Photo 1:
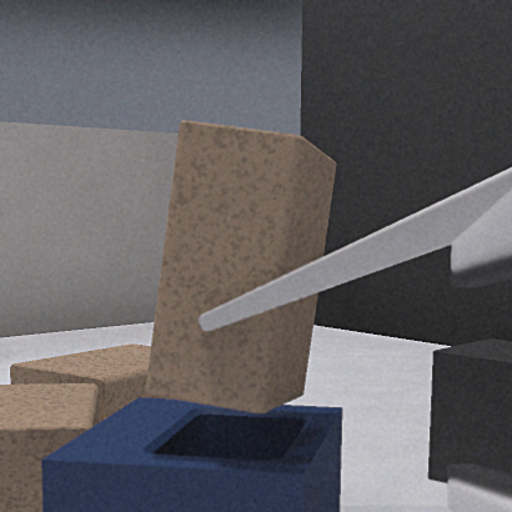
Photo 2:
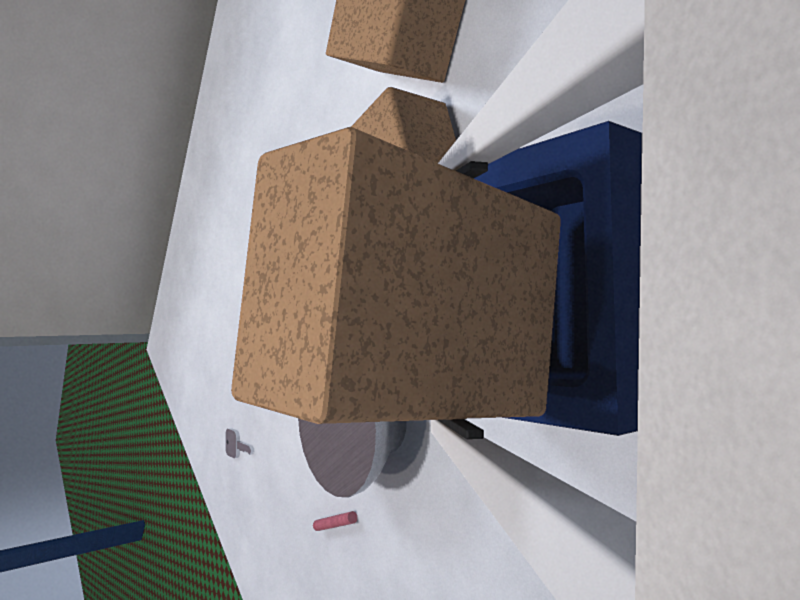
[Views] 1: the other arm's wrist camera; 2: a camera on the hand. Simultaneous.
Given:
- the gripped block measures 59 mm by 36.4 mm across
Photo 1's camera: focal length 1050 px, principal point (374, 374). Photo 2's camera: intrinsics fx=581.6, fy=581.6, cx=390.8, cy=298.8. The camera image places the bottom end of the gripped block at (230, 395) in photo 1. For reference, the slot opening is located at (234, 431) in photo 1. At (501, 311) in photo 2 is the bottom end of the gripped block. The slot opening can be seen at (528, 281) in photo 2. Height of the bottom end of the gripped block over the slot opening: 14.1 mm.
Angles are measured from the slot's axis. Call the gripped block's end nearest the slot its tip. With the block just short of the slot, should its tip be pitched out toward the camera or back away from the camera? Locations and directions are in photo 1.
Back away from the camera

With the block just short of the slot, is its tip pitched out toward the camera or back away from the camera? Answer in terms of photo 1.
Out toward the camera
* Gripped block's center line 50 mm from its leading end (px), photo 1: (251, 237)

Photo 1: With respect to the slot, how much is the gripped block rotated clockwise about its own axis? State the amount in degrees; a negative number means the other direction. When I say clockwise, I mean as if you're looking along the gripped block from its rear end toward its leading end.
3
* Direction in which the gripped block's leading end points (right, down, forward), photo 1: [-0.15, 0.99, 0.09]
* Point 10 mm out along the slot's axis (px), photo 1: (234, 401)
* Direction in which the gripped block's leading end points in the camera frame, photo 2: [0.72, 0.12, 0.69]

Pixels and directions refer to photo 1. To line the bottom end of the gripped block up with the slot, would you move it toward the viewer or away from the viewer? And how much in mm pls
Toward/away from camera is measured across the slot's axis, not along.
Away, 10 mm

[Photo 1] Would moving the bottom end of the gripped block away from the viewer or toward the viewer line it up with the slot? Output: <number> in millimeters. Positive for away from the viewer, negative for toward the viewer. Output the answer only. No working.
10
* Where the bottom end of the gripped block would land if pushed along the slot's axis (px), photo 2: (531, 311)
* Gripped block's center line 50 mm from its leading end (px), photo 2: (384, 290)
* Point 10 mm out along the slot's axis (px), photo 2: (507, 280)

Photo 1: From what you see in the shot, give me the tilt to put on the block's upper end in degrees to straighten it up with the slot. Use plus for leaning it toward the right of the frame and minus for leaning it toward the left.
-7°
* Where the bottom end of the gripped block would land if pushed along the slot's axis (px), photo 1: (229, 438)
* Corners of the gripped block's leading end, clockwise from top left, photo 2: (465, 224), (560, 215), (544, 414), (450, 397)

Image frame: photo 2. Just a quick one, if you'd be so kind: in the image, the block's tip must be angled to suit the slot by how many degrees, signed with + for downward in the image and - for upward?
-6°
